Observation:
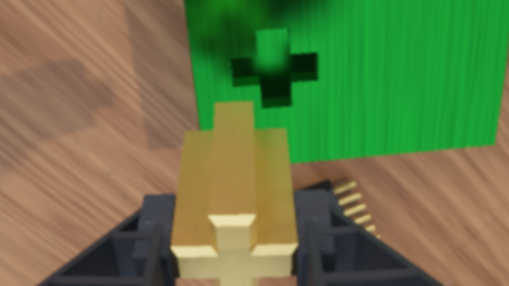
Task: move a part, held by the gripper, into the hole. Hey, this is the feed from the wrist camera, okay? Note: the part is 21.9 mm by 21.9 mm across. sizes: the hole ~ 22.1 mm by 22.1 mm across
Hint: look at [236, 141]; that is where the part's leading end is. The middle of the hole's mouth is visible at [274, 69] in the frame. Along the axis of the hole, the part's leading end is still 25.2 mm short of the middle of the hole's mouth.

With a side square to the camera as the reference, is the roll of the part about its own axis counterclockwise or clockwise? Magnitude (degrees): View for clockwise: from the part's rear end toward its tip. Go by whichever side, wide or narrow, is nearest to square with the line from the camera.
counterclockwise, 2.6°
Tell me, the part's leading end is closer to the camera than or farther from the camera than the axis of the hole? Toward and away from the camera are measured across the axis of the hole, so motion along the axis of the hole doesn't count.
farther
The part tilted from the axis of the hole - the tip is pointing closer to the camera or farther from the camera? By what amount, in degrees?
closer, 1.5°
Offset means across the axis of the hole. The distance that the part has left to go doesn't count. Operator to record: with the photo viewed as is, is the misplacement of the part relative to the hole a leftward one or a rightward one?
Leftward
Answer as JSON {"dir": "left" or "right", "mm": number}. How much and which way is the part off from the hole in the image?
{"dir": "left", "mm": 11}
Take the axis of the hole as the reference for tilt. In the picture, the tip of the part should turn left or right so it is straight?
left
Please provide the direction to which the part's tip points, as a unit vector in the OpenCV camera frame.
[-0.01, -0.56, 0.83]
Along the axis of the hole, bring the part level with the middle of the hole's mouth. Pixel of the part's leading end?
[233, 87]
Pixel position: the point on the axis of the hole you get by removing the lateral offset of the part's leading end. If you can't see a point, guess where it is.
[284, 121]
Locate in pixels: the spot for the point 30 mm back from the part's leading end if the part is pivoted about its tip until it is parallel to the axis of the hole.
[240, 230]
